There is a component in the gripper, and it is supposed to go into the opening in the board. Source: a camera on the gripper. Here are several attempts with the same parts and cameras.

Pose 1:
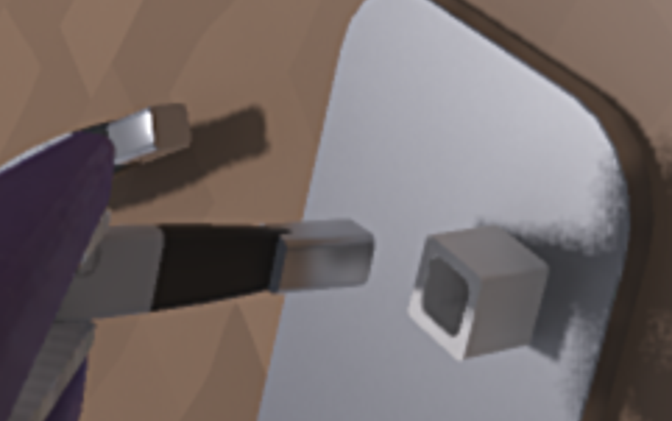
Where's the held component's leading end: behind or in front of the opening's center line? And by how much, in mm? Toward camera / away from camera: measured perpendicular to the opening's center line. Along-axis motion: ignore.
8 mm behind
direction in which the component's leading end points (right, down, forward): [0.75, 0.09, 0.66]
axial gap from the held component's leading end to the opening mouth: 4 mm

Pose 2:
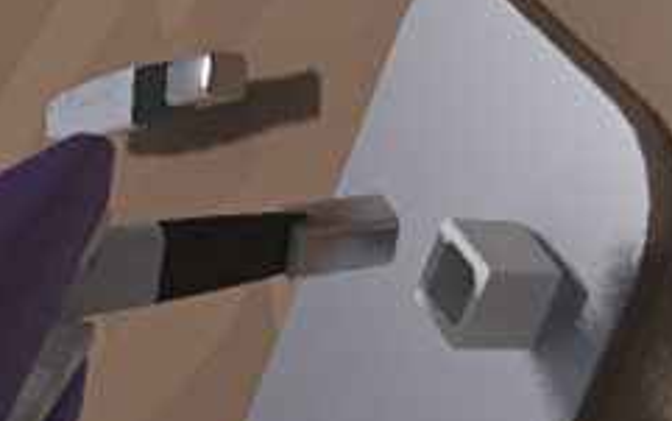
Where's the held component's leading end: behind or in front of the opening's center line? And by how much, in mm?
7 mm behind
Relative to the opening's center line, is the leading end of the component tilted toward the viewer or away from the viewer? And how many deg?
7° toward
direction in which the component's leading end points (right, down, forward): [0.86, -0.02, 0.52]
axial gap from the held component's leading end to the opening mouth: 3 mm

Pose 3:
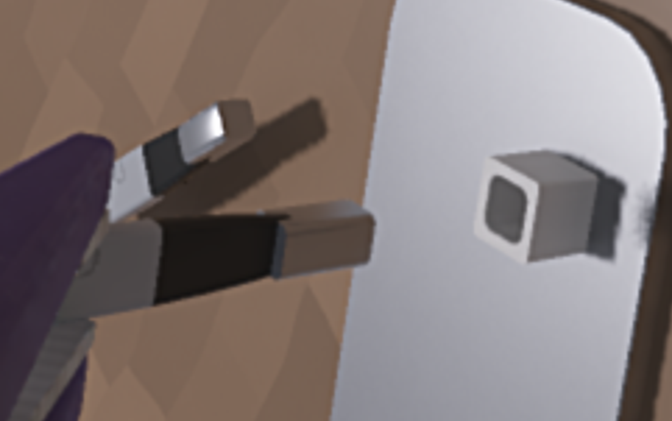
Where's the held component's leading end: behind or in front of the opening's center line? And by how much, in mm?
0 mm
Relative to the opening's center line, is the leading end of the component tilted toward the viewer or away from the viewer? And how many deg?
0°
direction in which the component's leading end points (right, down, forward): [0.75, 0.03, 0.66]
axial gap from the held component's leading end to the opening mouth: 19 mm

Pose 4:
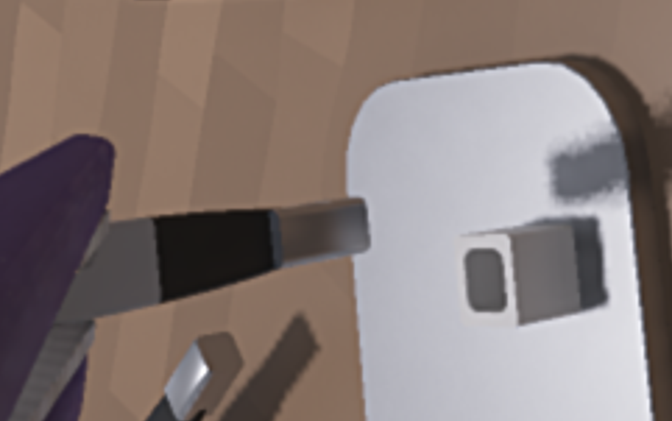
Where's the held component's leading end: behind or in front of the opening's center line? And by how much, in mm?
5 mm behind
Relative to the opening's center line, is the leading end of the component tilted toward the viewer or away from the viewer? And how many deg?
2° away
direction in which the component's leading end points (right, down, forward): [0.73, 0.01, 0.68]
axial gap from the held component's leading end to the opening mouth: 11 mm

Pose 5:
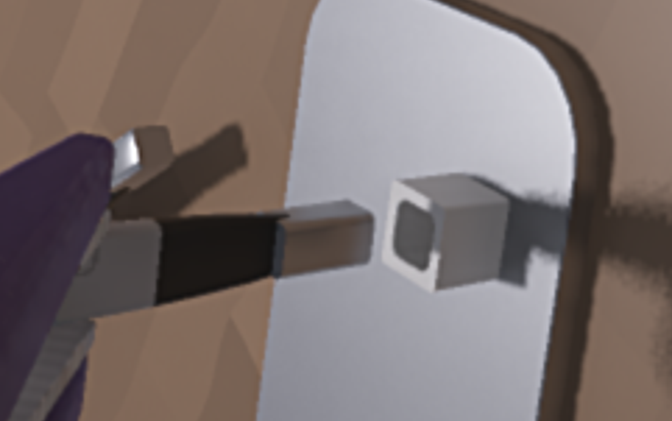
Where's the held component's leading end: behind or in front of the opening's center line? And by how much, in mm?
1 mm in front
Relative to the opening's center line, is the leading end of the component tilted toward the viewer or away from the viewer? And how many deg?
0°
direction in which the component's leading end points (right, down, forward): [0.75, 0.03, 0.66]
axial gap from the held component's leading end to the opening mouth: 8 mm

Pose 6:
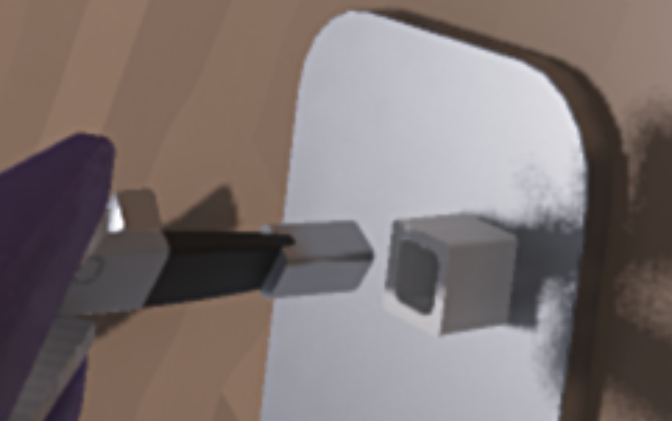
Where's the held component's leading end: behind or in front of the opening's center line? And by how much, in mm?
8 mm behind
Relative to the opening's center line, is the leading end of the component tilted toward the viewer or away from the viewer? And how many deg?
1° away
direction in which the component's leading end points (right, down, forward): [0.74, 0.10, 0.66]
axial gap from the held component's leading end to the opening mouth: 1 mm

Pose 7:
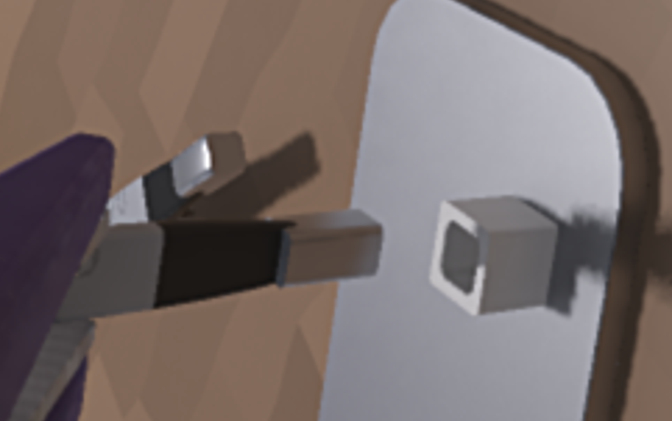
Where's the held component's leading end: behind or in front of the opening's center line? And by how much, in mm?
0 mm
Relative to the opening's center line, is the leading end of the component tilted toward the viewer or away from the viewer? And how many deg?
2° away
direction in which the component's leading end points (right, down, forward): [0.79, 0.05, 0.62]
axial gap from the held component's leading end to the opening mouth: 11 mm

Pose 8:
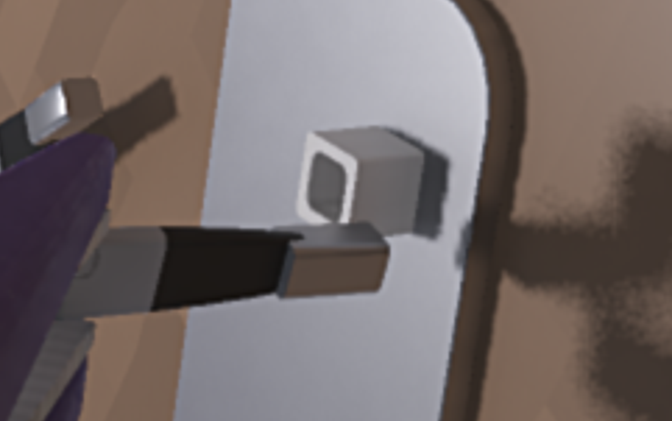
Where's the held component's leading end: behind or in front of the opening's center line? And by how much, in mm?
7 mm in front
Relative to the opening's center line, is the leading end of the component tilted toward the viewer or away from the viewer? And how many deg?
5° toward
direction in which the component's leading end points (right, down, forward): [0.81, 0.09, 0.58]
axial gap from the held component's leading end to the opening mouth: 1 mm
